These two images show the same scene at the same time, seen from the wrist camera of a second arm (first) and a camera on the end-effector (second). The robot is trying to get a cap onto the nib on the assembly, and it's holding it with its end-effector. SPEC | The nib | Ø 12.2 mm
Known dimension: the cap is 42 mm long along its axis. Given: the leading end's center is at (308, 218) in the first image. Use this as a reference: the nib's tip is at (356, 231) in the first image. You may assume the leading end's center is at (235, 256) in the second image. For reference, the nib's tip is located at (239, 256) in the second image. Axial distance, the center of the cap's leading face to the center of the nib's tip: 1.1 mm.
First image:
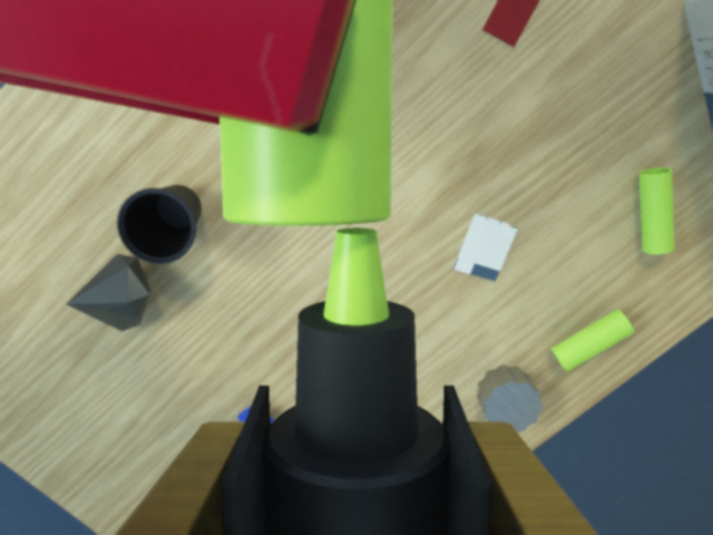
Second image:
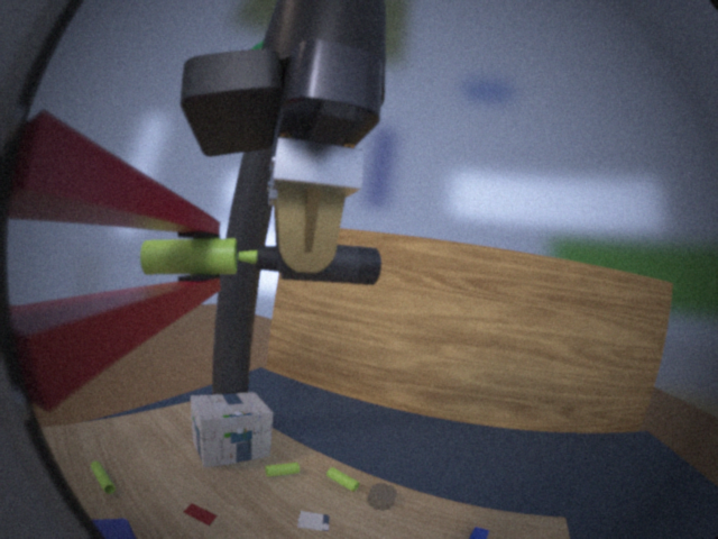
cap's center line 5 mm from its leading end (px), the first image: (307, 162)
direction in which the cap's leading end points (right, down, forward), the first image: [0.00, 0.99, 0.16]
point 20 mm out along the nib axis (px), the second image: (196, 253)
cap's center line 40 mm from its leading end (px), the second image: (150, 257)
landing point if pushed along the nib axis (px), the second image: (238, 256)
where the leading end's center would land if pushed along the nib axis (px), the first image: (308, 230)

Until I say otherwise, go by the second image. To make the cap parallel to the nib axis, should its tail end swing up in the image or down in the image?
up

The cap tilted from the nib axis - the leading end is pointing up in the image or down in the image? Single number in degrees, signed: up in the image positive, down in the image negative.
4

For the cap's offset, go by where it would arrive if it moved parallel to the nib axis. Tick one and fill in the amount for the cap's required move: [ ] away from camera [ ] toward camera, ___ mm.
Away from camera, 4.4 mm

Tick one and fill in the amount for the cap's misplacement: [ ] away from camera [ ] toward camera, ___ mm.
Toward camera, 4.4 mm
